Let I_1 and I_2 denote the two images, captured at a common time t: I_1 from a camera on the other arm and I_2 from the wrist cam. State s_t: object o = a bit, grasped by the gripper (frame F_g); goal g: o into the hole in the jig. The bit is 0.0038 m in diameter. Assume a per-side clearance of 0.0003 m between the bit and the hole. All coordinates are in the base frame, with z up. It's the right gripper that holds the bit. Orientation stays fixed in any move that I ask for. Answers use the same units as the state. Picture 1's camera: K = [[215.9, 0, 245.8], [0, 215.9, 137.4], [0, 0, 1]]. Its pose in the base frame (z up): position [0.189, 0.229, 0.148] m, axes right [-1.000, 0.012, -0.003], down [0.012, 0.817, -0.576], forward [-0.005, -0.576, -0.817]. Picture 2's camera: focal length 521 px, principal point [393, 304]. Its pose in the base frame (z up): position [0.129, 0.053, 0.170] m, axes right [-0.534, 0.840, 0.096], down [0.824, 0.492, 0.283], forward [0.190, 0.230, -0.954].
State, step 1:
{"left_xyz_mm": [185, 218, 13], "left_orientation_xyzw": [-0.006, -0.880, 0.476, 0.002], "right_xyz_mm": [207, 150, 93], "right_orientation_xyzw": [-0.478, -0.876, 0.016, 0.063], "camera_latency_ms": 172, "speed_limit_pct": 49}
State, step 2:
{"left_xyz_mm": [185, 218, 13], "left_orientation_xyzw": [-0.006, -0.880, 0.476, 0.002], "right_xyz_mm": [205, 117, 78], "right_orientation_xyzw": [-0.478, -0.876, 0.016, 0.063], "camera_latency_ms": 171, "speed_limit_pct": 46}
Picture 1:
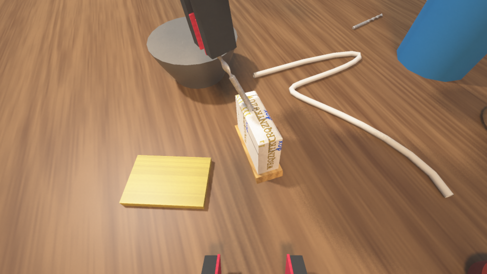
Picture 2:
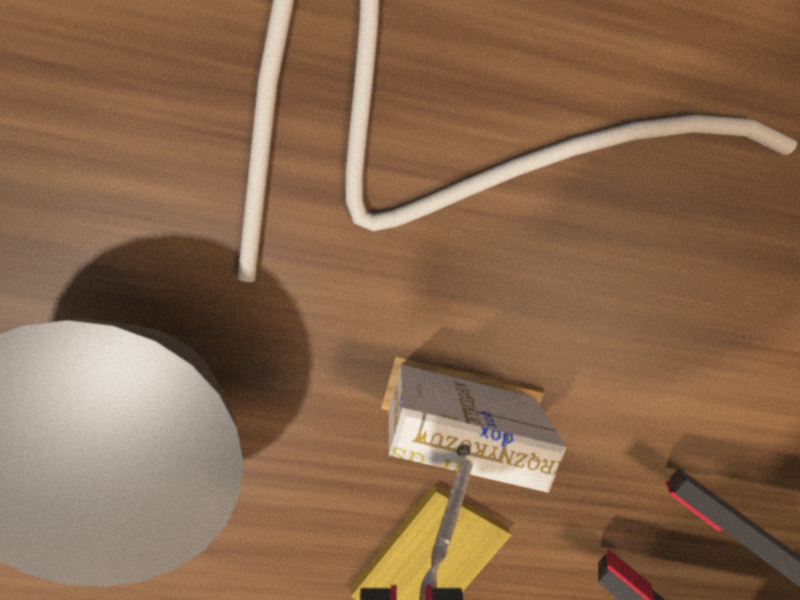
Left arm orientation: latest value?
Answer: [-0.006, -0.880, 0.476, 0.002]

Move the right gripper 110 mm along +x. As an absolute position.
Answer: [315, 117, 78]

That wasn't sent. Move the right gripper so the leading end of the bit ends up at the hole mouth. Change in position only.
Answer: [-2, -2, -2]
